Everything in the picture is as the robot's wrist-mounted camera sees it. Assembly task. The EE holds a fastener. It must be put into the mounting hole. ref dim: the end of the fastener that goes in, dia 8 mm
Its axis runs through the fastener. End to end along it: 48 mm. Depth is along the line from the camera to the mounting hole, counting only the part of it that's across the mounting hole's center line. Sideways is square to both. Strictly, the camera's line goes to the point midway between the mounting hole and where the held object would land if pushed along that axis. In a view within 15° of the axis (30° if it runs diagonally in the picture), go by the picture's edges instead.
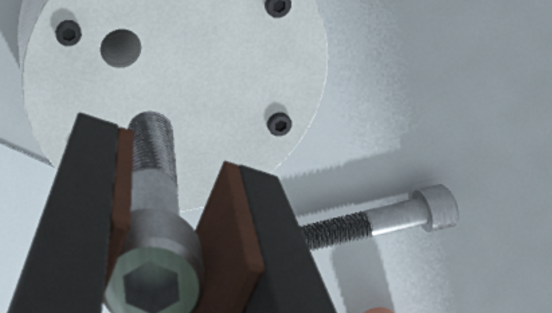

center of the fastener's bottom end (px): (149, 131)
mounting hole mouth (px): (120, 48)
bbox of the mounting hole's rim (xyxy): [100, 28, 141, 68]
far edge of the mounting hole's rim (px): (128, 66)
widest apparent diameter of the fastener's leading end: 45 px
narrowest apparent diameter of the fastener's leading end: 42 px
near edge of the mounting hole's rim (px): (113, 30)
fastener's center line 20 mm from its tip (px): (150, 182)
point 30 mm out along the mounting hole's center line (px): (144, 104)
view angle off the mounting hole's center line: 22°
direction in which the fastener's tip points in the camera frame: [0.07, -0.32, 0.94]

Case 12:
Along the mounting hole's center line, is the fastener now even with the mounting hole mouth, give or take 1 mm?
no
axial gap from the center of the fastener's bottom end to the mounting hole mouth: 42.4 mm
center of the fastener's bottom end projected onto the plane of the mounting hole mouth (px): (115, 47)

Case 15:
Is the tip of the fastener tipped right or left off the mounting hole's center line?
right

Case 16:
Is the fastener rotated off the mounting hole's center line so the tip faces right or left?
right

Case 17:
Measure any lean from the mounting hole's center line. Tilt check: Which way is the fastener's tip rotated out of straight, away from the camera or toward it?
The tip is rotated 7° away from the camera.

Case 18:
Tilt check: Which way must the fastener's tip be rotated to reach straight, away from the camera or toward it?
The tip must be rotated 7° toward the camera.
